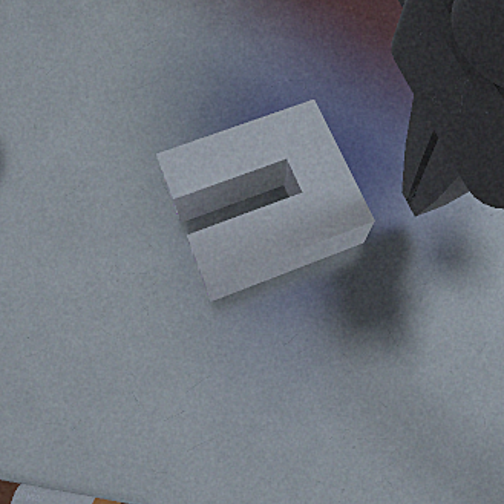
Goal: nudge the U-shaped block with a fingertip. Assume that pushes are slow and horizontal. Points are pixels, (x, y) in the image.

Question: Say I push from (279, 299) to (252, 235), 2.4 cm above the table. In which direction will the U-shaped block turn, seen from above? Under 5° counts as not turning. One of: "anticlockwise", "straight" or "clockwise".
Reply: clockwise
